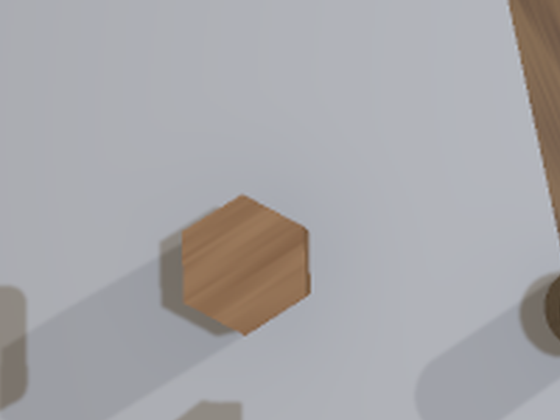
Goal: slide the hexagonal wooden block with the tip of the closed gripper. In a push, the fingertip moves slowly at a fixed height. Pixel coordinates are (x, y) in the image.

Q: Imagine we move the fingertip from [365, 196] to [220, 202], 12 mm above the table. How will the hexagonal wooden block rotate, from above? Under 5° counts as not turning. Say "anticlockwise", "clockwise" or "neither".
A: anticlockwise
